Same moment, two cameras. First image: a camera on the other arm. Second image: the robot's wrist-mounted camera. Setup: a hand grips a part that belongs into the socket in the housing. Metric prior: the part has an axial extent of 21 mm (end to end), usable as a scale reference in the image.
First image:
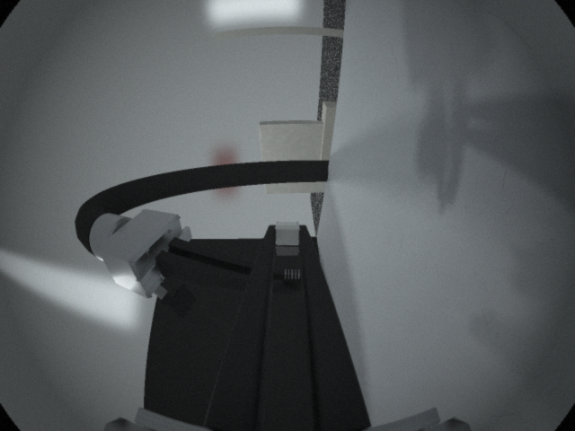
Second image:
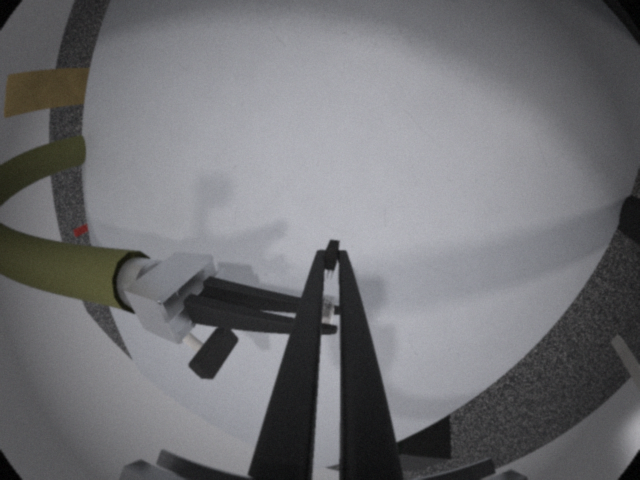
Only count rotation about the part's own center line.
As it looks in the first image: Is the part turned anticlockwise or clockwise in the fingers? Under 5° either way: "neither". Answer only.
anticlockwise
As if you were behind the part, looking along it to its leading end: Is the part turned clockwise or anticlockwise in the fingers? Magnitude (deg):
clockwise, 10°
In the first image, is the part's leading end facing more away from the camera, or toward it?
toward
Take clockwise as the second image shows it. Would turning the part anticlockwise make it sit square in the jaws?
yes
